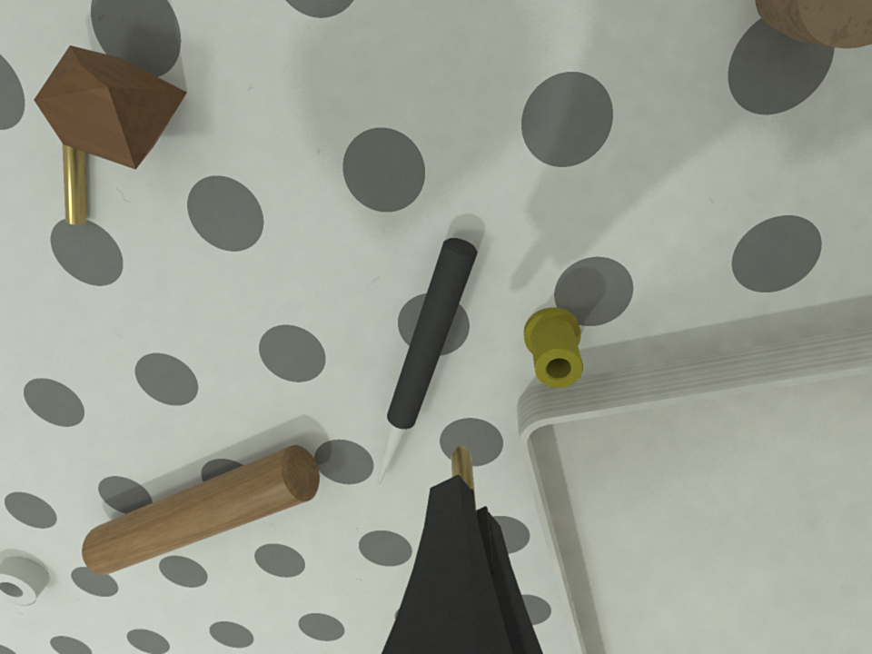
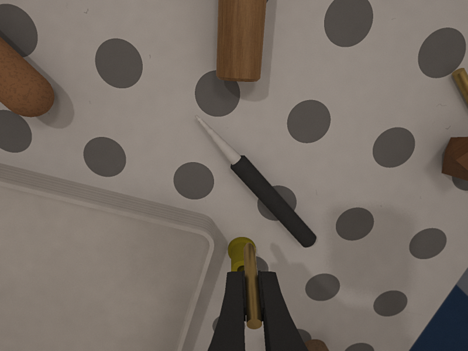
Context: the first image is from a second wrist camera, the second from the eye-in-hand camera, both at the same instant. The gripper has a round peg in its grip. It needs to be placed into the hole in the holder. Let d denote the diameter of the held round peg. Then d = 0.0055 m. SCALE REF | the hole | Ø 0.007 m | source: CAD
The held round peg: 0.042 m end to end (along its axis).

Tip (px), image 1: (460, 449)
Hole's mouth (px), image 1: (559, 369)
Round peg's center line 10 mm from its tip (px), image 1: (462, 475)
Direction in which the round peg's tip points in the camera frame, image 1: [0.00, -0.46, 0.89]
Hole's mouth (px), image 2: (243, 271)
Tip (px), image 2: (249, 244)
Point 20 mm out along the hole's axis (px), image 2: (244, 297)
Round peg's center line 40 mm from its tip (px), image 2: (253, 318)
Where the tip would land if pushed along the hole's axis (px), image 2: (246, 224)
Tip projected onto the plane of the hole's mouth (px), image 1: (463, 406)
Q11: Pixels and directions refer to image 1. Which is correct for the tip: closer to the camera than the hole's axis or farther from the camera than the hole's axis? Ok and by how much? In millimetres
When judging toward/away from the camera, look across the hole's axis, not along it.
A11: Farther, 12.0 mm
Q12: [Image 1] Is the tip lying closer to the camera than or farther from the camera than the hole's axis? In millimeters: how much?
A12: Farther, 12.0 mm
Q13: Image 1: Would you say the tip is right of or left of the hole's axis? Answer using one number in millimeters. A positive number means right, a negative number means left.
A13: -28.3
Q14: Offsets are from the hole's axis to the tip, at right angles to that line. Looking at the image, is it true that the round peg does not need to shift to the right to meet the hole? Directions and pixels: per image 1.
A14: No
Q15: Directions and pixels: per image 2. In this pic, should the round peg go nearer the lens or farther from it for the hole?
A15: Farther
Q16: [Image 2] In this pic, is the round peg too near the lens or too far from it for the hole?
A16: Too near
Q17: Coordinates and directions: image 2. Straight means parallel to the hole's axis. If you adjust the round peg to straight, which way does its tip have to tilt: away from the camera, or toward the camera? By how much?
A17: Away from the camera, 6 degrees
